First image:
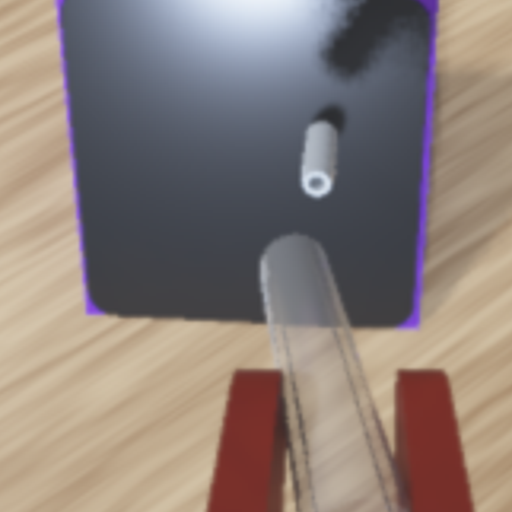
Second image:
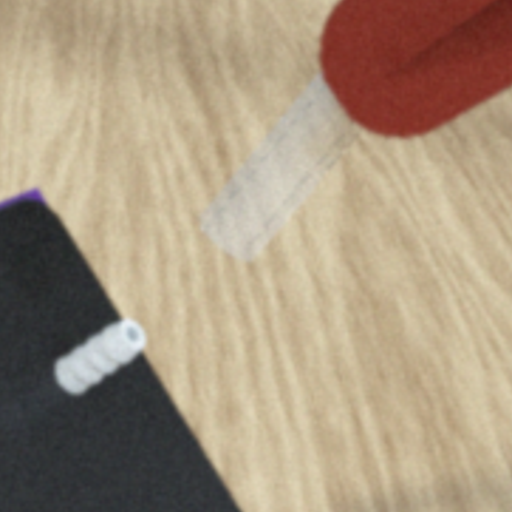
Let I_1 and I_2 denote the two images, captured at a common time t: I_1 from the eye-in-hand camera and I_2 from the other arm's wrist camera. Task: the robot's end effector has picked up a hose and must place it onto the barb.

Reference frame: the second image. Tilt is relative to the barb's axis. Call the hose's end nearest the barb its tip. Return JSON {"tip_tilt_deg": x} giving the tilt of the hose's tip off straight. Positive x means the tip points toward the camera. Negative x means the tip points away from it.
{"tip_tilt_deg": 13}
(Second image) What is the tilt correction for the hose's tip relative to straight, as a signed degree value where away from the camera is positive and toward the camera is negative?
+13°
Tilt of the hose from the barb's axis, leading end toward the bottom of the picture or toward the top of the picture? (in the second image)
down
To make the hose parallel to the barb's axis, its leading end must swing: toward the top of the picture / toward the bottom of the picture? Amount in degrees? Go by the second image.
up, 15°
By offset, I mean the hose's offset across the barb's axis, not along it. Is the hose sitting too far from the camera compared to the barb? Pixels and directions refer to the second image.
No
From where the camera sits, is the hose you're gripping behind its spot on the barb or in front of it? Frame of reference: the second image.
In front
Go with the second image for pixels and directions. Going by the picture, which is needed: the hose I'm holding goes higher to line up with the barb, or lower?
lower
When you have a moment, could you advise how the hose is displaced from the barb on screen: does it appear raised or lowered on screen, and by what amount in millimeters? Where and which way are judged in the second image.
Raised, 3.9 mm
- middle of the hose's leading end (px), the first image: [293, 266]
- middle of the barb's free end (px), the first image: [316, 183]
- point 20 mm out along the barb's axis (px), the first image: [307, 267]
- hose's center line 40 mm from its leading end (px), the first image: [343, 470]
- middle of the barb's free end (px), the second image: [132, 334]
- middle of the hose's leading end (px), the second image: [225, 239]
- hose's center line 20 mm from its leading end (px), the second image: [314, 132]
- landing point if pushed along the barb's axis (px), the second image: [113, 315]
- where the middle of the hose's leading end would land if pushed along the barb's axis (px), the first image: [307, 164]
